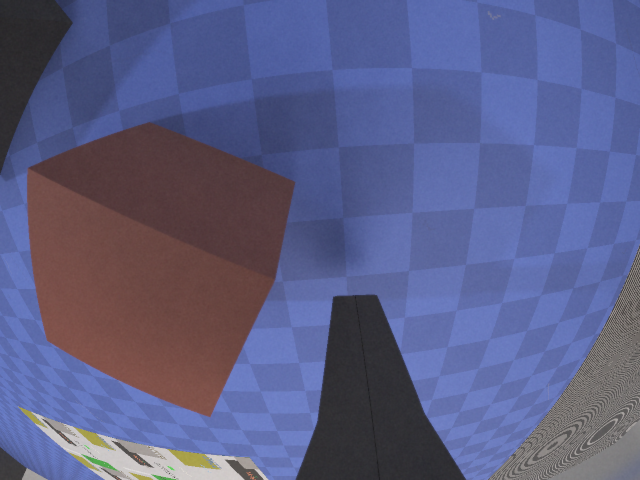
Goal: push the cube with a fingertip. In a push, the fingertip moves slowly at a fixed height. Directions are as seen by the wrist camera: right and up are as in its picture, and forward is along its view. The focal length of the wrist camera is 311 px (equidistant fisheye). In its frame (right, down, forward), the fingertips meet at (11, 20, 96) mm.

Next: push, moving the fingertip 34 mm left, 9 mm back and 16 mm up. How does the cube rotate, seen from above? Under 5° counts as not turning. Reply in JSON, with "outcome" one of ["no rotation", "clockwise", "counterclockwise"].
{"outcome": "no rotation"}
